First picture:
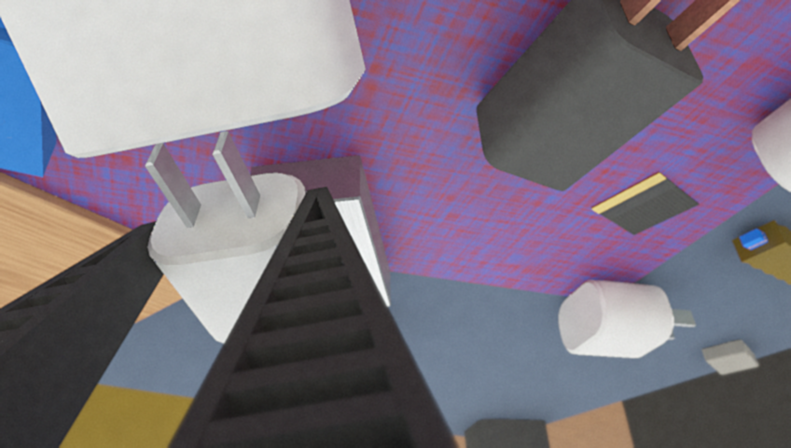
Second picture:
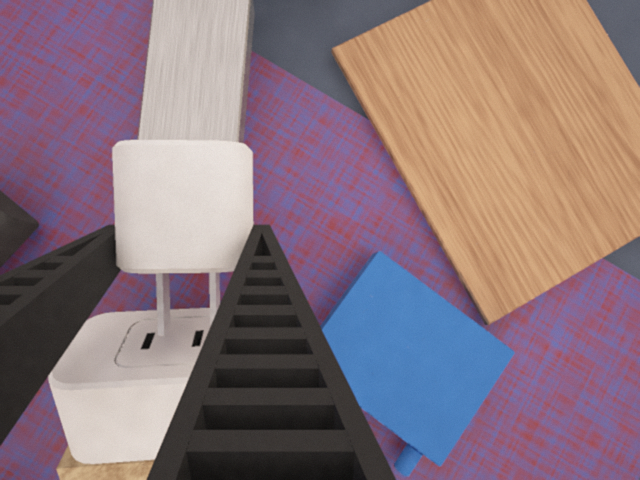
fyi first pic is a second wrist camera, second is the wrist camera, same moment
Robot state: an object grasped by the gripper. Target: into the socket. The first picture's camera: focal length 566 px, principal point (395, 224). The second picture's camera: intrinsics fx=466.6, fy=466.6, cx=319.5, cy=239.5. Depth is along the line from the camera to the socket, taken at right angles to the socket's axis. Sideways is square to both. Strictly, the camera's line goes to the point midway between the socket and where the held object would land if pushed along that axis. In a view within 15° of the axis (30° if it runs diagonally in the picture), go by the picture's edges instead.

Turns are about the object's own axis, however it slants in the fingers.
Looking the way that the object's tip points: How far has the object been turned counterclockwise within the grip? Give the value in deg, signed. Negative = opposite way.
4
